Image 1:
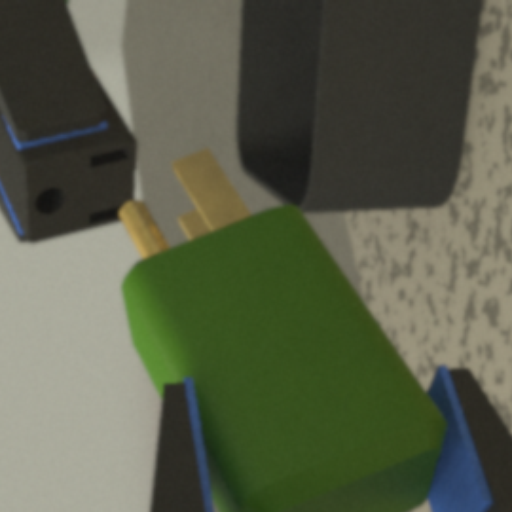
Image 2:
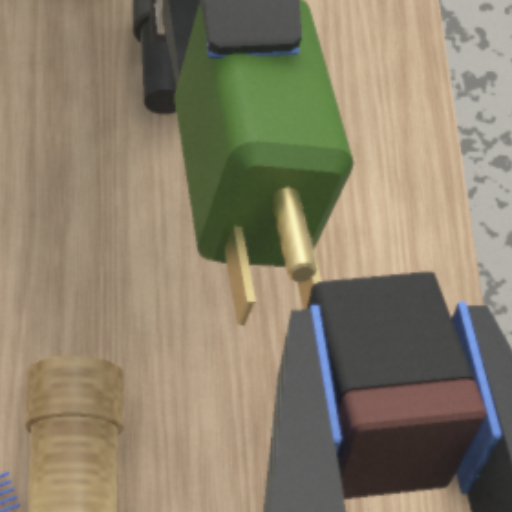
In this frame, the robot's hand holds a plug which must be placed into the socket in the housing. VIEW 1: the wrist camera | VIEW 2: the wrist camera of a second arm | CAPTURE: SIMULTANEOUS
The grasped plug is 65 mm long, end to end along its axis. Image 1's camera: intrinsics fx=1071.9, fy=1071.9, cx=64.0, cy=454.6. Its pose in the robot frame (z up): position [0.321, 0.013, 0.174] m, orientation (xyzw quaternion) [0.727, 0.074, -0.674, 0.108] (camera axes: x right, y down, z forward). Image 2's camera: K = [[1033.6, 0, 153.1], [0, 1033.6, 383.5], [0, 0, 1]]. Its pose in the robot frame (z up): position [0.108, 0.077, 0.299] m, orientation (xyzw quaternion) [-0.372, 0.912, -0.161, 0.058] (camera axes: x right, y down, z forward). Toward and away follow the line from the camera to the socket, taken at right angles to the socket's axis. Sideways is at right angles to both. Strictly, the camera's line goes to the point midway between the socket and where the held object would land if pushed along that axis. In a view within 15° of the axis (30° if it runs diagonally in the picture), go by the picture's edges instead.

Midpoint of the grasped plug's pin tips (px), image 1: (163, 196)
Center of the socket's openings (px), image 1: (81, 193)
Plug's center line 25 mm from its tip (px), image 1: (226, 301)
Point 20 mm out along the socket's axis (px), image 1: (122, 268)
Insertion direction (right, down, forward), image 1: [-0.33, -0.76, 0.56]
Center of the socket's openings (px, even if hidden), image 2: (361, 318)
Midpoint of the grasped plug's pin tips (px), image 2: (291, 297)
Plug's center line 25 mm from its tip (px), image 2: (268, 190)
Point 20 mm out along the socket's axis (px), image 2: (331, 221)
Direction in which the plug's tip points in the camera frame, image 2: [0.09, 0.82, -0.57]
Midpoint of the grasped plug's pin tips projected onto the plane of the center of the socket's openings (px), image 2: (308, 361)
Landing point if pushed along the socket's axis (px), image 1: (135, 149)

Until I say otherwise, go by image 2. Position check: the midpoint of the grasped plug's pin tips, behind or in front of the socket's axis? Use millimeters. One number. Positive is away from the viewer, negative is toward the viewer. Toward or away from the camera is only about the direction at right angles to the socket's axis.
7

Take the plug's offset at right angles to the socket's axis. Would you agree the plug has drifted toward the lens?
No

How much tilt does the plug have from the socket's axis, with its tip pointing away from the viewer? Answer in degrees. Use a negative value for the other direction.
-1

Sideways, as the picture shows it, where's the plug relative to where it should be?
Too far left

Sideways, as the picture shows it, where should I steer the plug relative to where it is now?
Further right

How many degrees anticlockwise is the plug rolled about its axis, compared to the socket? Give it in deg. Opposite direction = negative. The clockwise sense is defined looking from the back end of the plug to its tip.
11

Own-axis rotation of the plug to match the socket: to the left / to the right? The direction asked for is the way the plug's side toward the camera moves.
Left

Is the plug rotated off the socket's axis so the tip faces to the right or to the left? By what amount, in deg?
2° left

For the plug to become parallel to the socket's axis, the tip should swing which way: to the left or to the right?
Right
